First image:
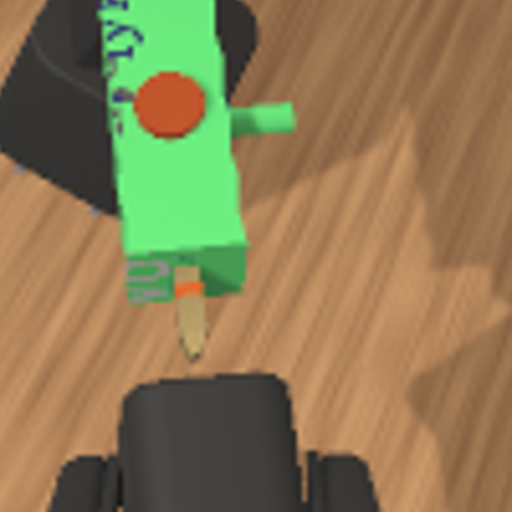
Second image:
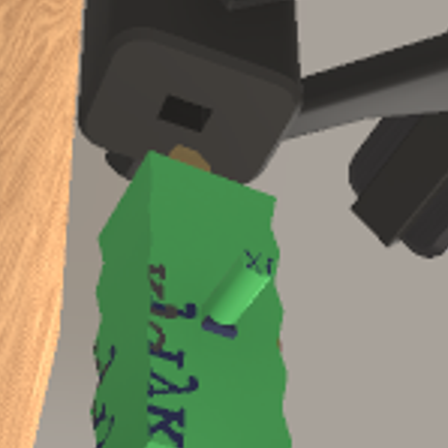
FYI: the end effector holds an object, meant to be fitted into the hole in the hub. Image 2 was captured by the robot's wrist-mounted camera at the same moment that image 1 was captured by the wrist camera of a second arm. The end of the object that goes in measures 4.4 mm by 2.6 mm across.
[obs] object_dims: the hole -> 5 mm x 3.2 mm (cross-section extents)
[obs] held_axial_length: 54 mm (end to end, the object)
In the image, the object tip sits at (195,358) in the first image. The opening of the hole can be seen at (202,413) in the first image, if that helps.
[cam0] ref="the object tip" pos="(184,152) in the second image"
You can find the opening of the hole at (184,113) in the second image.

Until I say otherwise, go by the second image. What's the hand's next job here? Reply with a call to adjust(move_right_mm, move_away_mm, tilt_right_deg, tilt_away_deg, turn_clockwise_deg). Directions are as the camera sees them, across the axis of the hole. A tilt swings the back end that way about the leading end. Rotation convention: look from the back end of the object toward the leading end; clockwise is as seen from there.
adjust(0.0, 0.0, -1, 0, -4)

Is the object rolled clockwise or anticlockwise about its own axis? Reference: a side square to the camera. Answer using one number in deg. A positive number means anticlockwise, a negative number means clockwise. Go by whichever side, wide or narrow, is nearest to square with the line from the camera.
-26
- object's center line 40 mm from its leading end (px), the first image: (156,18)
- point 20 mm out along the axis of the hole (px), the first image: (180,229)
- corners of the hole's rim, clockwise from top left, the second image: (168,94), (213,109), (201,132), (156,117)
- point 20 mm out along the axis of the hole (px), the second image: (184,257)
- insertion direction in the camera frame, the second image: [0.00, -0.85, 0.53]
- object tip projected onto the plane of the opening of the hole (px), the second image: (184,113)
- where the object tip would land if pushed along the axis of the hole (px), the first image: (202,413)

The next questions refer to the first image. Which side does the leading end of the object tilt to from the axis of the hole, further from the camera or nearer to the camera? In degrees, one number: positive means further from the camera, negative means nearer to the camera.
1
